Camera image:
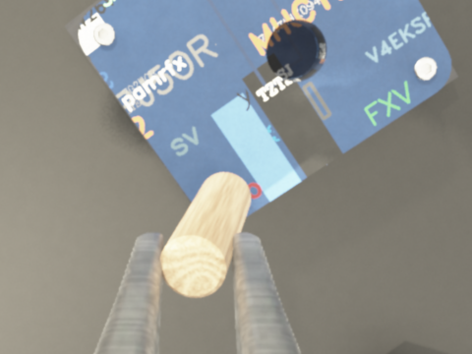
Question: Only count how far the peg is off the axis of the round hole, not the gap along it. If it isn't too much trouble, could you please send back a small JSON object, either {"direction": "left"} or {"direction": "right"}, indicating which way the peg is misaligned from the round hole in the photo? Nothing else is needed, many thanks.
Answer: {"direction": "left"}
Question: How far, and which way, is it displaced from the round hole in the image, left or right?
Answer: 13.8 mm left
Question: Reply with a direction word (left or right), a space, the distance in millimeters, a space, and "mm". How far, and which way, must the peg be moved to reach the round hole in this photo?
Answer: right 13.8 mm
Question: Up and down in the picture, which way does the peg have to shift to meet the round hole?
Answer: Up
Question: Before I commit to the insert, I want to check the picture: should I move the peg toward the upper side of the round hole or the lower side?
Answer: Move it toward the upper side in the picture.
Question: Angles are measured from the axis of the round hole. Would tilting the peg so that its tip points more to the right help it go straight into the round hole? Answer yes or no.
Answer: no
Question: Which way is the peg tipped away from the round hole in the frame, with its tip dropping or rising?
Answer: rising
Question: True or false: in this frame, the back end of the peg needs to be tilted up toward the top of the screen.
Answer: True
